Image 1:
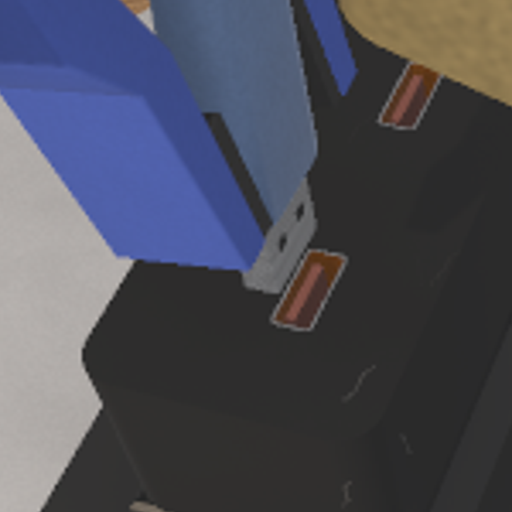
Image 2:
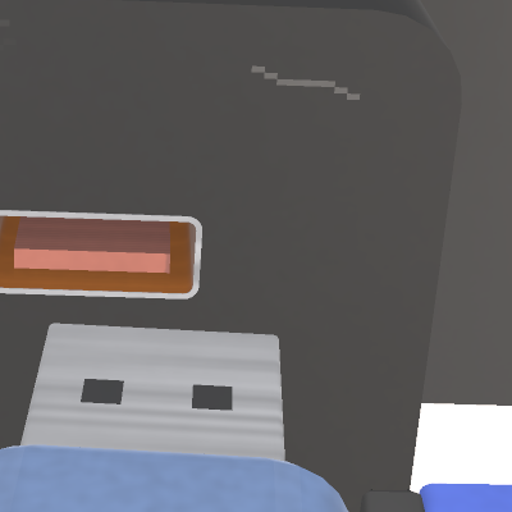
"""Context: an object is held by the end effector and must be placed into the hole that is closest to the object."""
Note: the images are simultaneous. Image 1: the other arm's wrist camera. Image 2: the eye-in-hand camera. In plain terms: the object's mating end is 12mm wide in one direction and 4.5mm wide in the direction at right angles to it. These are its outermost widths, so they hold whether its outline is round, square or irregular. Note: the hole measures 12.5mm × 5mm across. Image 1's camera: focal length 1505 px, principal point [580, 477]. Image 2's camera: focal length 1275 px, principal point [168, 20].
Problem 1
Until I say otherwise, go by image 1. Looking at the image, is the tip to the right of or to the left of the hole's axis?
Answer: Left
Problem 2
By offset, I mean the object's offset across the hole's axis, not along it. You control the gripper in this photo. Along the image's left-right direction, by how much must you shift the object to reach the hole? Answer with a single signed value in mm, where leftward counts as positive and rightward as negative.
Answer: -2.3 mm
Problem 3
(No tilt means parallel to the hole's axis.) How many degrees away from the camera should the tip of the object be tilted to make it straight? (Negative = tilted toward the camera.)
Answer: 3°
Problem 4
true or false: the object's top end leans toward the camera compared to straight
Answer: false
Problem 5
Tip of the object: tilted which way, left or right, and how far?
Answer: 2° to the left
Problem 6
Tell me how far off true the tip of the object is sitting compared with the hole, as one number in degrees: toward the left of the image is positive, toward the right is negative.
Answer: 2°
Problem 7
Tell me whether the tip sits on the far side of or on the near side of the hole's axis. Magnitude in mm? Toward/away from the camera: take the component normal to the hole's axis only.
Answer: Near side, 3.6 mm
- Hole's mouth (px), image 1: [309, 289]
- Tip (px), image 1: [281, 257]
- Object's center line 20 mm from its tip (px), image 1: [251, 129]
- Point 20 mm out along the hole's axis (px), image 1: [280, 180]
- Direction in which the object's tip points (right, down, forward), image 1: [0.01, 0.59, 0.81]
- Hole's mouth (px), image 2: [91, 254]
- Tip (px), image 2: [162, 362]
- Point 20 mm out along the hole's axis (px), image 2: [72, 479]
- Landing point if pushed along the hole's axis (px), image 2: [161, 255]
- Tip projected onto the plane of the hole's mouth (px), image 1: [297, 314]
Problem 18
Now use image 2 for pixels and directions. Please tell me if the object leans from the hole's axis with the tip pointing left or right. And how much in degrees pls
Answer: Right, 4°
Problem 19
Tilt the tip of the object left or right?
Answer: Left
